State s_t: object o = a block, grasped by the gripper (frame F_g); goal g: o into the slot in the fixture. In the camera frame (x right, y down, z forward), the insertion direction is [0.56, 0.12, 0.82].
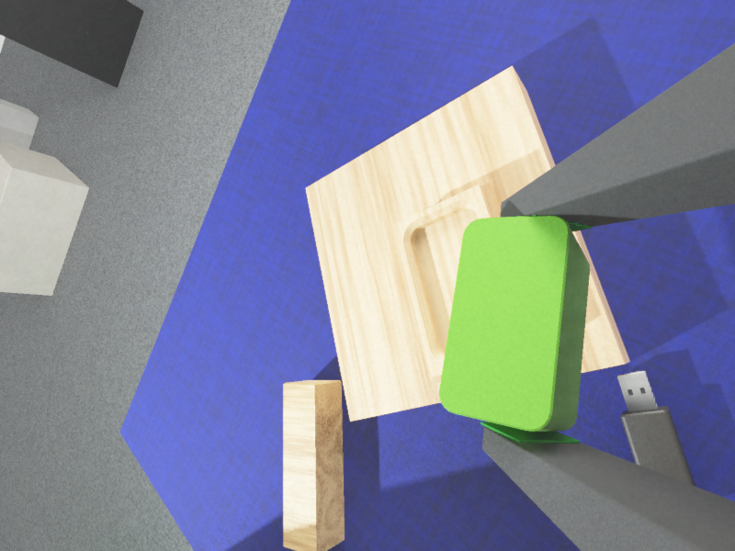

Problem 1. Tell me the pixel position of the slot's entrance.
x=454, y=281

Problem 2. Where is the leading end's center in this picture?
x=534, y=335

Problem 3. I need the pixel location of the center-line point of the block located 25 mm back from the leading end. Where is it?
x=507, y=317

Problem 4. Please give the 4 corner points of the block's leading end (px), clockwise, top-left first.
x=501, y=254, x=589, y=255, x=574, y=433, x=480, y=412

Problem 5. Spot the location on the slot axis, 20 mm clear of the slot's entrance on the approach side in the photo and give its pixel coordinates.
x=429, y=273

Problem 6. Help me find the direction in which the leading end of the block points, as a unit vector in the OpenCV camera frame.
[0.56, 0.28, 0.78]

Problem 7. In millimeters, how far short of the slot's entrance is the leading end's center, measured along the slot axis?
11 mm

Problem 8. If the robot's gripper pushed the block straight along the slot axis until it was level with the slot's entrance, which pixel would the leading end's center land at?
x=543, y=335

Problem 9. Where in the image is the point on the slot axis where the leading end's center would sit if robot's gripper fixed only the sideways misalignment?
x=441, y=277

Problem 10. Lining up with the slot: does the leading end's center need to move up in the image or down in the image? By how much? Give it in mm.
Up, 12 mm

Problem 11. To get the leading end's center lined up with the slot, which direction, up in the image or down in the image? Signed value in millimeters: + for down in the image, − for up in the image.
-12

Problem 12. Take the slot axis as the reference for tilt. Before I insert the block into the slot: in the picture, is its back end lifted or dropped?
Lifted

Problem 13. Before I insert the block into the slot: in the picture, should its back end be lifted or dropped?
Dropped

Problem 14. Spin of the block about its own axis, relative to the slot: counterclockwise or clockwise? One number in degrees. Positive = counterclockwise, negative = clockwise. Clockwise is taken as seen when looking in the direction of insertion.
-22

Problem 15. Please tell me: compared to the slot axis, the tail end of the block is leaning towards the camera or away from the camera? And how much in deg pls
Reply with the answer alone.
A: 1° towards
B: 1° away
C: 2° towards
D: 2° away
D

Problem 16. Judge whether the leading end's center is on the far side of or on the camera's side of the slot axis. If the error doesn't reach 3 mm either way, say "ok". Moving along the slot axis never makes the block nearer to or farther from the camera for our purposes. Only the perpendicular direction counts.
Camera's side

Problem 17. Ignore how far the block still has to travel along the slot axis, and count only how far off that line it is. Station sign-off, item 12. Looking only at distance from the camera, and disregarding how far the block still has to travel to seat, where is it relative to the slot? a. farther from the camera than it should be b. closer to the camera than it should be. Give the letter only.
b
